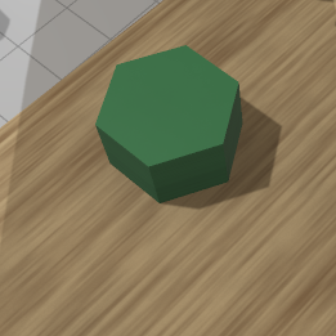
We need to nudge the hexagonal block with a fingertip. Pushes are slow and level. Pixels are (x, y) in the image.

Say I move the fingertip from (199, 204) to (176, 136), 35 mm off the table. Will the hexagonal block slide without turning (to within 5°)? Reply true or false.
true
